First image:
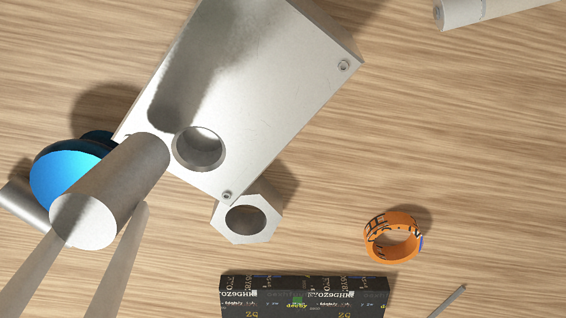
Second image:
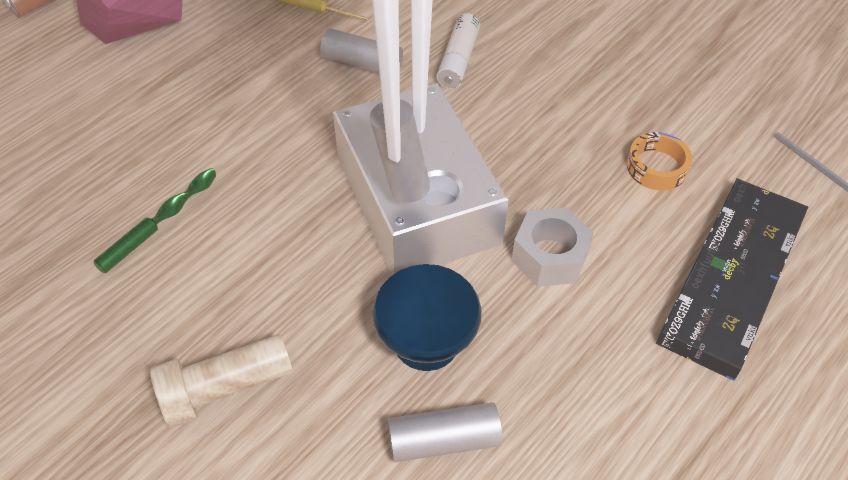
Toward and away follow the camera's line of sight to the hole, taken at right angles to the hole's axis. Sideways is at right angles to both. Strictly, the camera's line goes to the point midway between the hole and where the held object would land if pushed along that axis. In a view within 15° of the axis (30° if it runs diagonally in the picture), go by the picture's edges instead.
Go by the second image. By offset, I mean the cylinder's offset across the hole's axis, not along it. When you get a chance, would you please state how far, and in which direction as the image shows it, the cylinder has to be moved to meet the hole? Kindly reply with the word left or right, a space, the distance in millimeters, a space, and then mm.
right 13 mm
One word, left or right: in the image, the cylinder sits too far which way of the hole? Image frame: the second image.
left
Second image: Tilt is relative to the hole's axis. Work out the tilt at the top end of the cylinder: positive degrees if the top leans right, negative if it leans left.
-10°
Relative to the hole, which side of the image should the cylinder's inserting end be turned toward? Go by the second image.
Left
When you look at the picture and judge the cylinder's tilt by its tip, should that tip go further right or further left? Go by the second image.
The tip should go further left.
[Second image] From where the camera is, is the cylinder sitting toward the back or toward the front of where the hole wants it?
front
